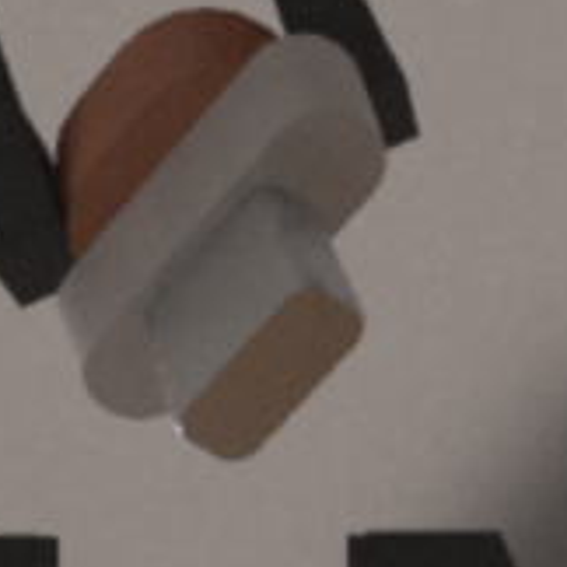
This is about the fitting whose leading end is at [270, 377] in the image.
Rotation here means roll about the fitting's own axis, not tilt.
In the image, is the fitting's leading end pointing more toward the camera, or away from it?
Toward
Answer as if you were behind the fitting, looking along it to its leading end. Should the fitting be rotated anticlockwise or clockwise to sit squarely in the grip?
Anticlockwise
